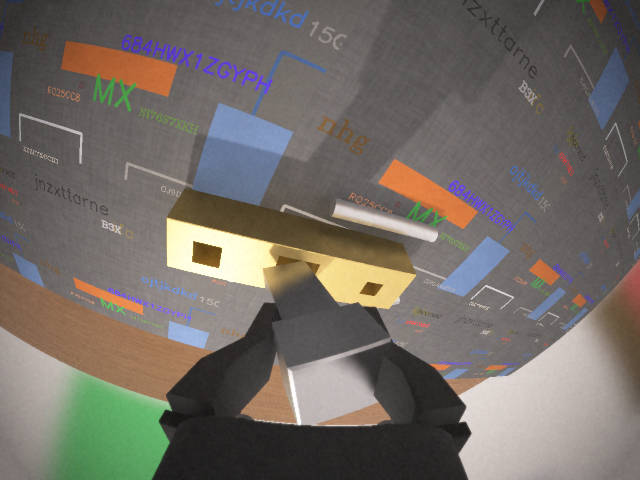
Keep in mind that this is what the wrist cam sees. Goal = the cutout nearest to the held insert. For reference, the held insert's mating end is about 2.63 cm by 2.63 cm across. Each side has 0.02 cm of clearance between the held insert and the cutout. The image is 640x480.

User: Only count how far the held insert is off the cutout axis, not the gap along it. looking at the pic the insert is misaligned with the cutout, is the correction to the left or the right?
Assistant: to the right
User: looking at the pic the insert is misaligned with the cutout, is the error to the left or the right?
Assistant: to the left
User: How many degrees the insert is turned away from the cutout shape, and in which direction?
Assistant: 19° counterclockwise
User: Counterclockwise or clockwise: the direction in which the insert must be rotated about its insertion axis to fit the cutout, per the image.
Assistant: clockwise
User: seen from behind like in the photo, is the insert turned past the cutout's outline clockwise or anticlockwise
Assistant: anticlockwise
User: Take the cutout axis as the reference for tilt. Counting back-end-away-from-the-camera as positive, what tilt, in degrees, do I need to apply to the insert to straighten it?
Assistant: 21 degrees
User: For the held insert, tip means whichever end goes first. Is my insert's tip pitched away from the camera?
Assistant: Yes.
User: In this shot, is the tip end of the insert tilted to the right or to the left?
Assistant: It's tilted to the left.
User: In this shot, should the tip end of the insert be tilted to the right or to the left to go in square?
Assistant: It should be tilted to the right.
